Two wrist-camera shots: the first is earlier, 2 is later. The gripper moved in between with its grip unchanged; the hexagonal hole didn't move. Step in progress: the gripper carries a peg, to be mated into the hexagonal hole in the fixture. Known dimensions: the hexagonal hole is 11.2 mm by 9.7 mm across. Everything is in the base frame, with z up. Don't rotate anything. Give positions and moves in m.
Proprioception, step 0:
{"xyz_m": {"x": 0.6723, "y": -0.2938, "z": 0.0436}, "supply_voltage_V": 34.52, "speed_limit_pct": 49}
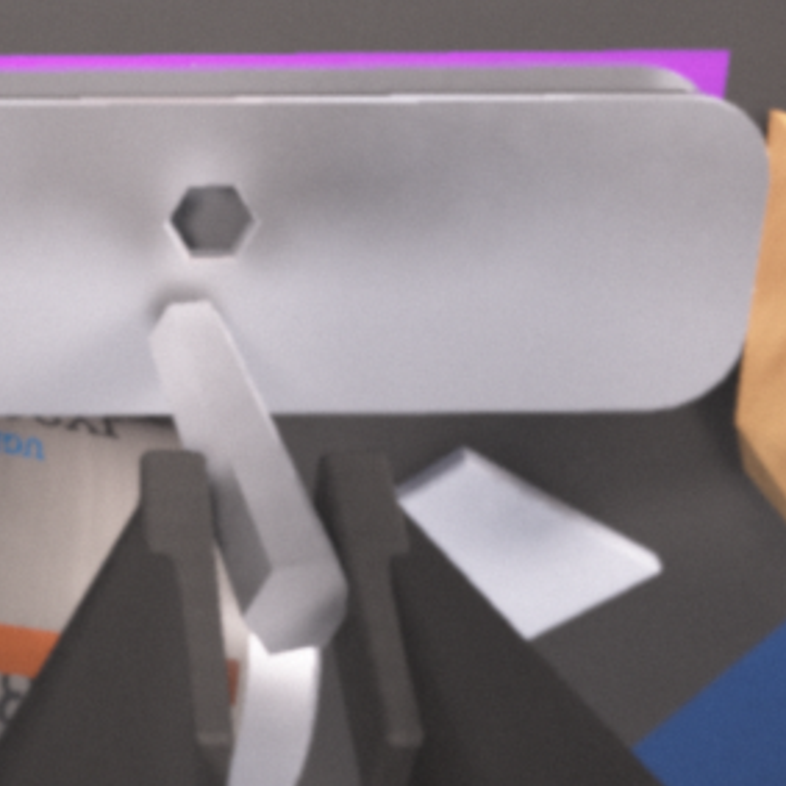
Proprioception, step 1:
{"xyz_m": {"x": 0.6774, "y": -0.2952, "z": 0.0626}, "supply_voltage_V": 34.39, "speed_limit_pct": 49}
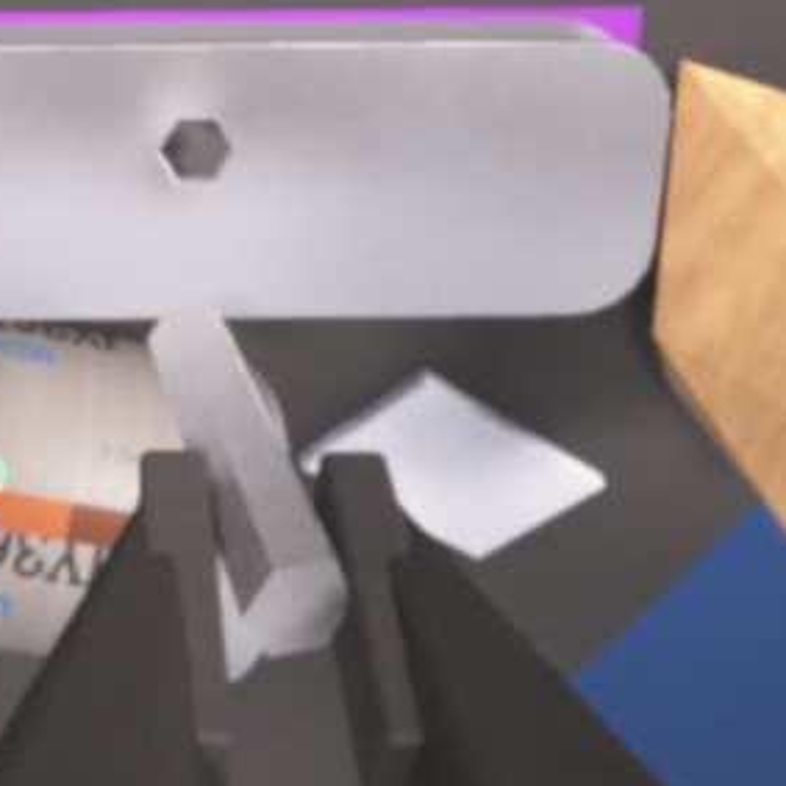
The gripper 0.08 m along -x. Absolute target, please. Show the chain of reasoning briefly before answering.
Now at {"x": 0.6774, "y": -0.2952, "z": 0.0626}
Move by {"x": -0.0800, "y": 0.0000, "z": 0.0000}
x: 0.6774 - 0.0800 = 0.5974
y: -0.2952 + 0.0000 = -0.2952
z: 0.0626 + 0.0000 = 0.0626
Answer: {"x": 0.5974, "y": -0.2952, "z": 0.0626}
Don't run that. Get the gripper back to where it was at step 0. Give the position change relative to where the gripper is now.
{"x": -0.0051, "y": 0.0014, "z": -0.0190}
